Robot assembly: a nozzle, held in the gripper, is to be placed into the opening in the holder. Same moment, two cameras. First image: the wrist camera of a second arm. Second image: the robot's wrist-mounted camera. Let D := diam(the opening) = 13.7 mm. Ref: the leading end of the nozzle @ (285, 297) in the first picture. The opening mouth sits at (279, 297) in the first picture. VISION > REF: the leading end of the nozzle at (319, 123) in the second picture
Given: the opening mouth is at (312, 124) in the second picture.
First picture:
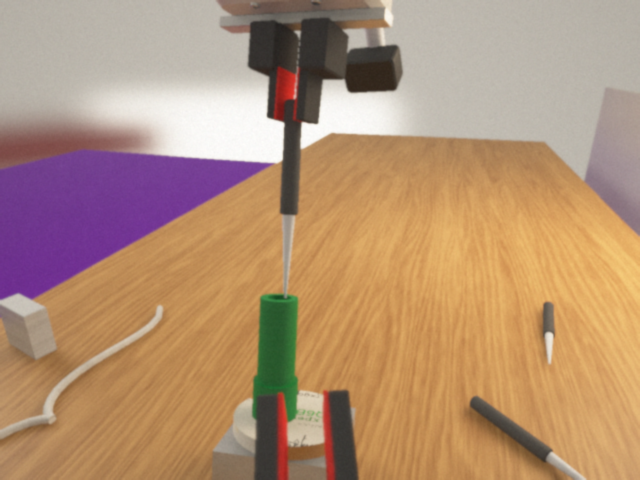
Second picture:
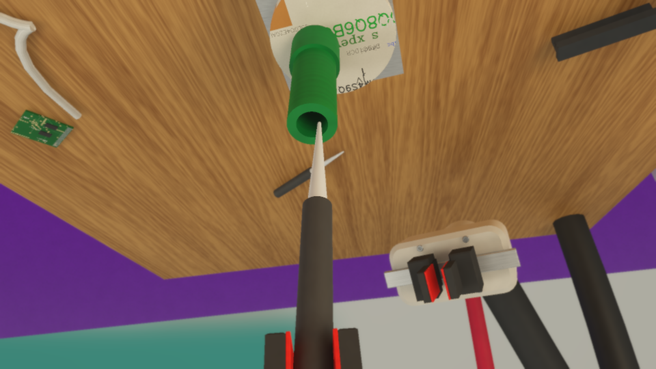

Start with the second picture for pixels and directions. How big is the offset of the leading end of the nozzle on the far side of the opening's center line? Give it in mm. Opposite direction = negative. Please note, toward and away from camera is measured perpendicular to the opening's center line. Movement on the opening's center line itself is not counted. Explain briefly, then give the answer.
The second picture: tip at (319, 123), opening at (312, 124)
The first picture: tip at (285, 297), opening at (279, 297)
Let g be the gap along the axis, d the offset away from the second picture's camera, and s the offset to the right in the second picture
s ≈ 3.1 mm
In the second picture it looks -0.8 mm out along the axis: 0.6 g + 0.8 d - 0.01 s = -0.8
In the first picture it looks 0.0 mm out along the axis: 0.98 g - 0.19 d - 0.11 s = 0.0
Solving: g = 0.1 mm, d = -1.1 mm
Answer: -1.1
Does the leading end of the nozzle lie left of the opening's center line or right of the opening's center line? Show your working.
Tip at (319, 123), opening at (312, 124)
Gap along the axis ≈ 0.1 mm
Pushed straight in, it lands at (319, 122)
Its miss has a component of 7.2 px right
Scale that way ≈ 2.34 px/mm
Offset = 7.2 / 2.34 = 3.1 mm
Answer: Right
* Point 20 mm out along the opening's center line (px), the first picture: (280, 262)
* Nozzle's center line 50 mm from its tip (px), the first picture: (289, 209)
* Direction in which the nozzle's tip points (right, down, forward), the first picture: [-0.05, 0.99, 0.09]
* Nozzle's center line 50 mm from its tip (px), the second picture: (317, 211)
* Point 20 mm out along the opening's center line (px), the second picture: (310, 155)
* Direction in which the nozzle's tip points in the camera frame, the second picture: [0.00, -0.70, 0.71]
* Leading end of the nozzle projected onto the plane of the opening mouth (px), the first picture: (285, 297)
